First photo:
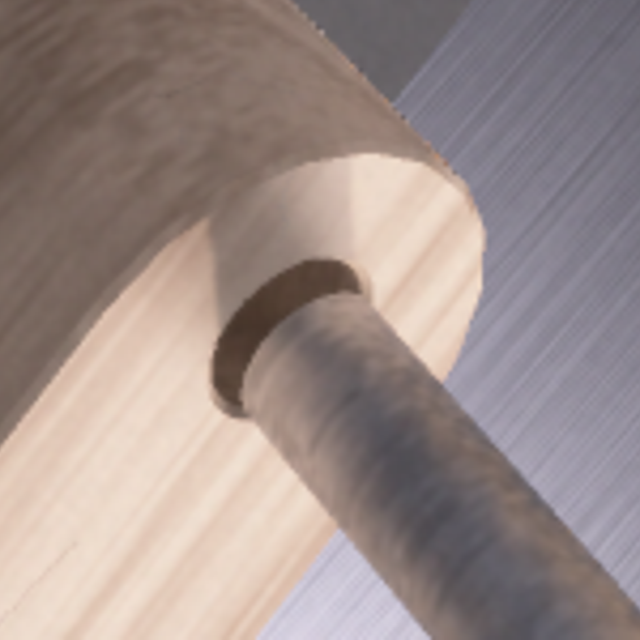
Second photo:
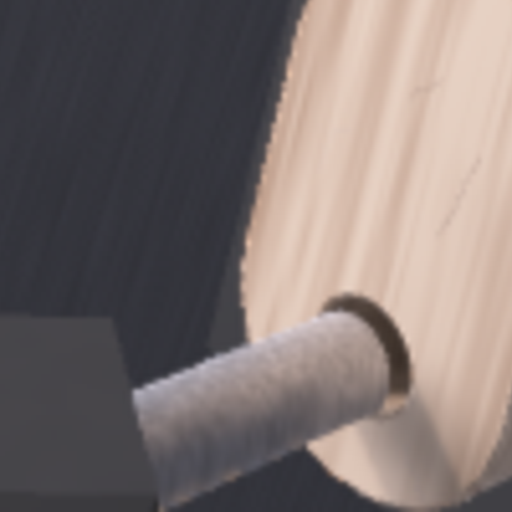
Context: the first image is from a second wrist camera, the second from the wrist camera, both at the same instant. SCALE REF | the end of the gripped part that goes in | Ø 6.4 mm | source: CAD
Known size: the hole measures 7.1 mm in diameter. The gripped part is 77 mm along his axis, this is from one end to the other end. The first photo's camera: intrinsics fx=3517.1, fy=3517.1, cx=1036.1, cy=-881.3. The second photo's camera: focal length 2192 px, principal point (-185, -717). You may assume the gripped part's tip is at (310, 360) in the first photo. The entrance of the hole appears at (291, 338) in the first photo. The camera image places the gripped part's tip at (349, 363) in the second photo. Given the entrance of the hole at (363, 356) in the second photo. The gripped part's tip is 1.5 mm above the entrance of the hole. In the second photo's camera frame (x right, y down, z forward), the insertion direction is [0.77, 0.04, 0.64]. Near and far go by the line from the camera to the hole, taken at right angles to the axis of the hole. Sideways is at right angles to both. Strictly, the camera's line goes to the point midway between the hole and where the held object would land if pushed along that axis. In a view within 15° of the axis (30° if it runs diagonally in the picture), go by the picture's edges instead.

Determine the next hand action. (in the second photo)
It's lined up and straight, so slide it straight in.
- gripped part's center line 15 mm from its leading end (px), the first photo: (514, 599)
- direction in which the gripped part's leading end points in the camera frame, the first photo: [-0.66, -0.38, 0.65]
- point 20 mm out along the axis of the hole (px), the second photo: (161, 444)
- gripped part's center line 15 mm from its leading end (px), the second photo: (199, 428)
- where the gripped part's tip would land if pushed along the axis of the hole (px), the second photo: (363, 356)
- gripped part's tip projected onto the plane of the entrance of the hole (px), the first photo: (291, 337)
